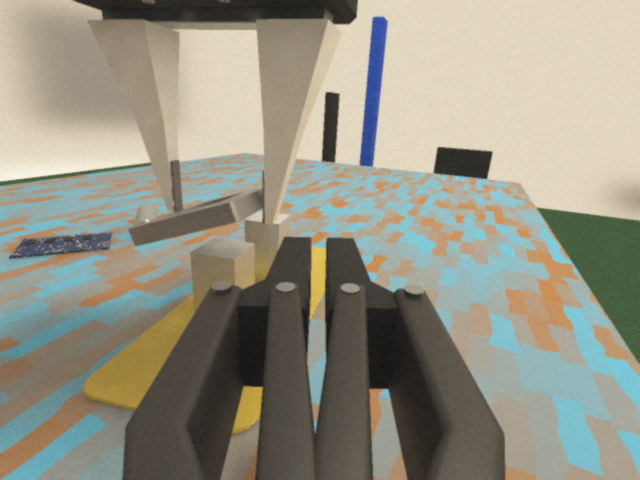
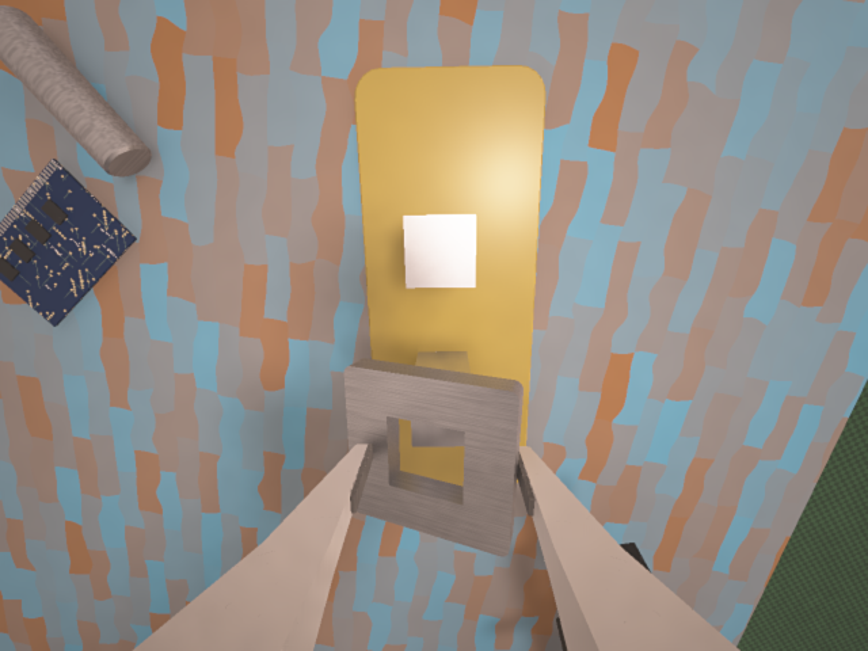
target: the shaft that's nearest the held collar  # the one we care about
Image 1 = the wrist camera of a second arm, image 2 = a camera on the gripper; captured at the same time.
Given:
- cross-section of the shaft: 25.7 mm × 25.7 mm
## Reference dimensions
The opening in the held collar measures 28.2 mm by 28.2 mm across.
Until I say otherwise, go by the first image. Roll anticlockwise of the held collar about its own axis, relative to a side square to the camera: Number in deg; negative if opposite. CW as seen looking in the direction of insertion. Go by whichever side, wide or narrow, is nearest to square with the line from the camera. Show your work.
Across its leading end, its midline runs from (171, 229) to (266, 206)
Square to the camera, that would run from (158, 237) to (270, 201)
So it's rolled about 34° clockwise
So: -34

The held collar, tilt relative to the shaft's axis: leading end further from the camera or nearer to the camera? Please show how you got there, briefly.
If it were straight, the held collar would be seen about 74° from end-on
It's seen about 84° from end-on
Its rear end leans 84 - 74 = 10° further from the camera, so its leading end points nearer to the camera
So: nearer

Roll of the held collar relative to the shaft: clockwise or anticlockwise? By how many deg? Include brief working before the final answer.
Across its leading end, its midline runs from (171, 229) to (266, 206)
Matched to the shaft, that would run from (171, 230) to (266, 206)
So it's rolled about 1° clockwise
So: clockwise, 1 deg

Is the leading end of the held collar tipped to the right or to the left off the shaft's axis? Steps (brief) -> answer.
Leading end at (216, 218)
10 mm back along its center line: (210, 201)
If it were straight, that would be at (215, 200)
The difference has a component of 5.6 px to the left
At about 1.95 px/mm, that's 5.6 / 1.95 = 2.9 mm
Its rear end leans asin(2.9 / 10) = 17° that way, so its leading end points to the right
So: right
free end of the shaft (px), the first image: (223, 247)
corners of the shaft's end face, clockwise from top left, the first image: (190, 252), (214, 237), (254, 243), (234, 259)
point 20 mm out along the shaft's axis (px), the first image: (222, 213)
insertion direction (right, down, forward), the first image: [-0.05, 0.94, 0.33]
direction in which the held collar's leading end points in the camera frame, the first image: [0.27, 0.93, 0.24]
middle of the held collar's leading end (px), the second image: (434, 446)
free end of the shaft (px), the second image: (442, 419)
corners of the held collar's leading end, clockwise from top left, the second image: (357, 356), (524, 380), (512, 538), (365, 495)
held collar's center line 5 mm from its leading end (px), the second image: (428, 453)
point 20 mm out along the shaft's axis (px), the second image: (441, 447)
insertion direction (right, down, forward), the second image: [0.01, -0.26, 0.96]
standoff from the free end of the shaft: 16.8 mm
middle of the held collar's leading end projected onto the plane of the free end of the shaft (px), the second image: (435, 422)
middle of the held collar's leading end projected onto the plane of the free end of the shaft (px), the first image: (217, 247)
